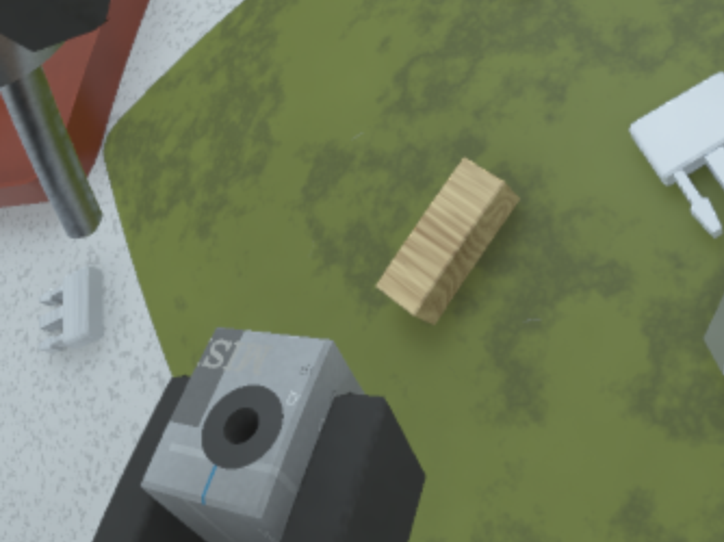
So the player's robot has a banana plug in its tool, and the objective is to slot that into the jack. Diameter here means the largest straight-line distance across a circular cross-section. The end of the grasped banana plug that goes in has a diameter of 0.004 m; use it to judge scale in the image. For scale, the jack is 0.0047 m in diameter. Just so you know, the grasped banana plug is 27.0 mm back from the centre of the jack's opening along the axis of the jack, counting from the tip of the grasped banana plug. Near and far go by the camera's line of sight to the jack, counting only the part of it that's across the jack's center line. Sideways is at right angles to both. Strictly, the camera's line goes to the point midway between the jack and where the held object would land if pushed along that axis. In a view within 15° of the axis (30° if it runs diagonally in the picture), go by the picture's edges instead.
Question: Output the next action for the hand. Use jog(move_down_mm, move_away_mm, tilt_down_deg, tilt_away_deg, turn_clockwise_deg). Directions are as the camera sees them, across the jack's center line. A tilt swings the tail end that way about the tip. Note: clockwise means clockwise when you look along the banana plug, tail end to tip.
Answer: jog(-0.5, -5.7, 6, 7, 0)
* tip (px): (86, 227)
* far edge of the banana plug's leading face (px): (82, 220)
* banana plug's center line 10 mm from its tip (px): (45, 137)
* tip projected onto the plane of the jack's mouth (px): (214, 400)
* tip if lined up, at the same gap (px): (107, 249)
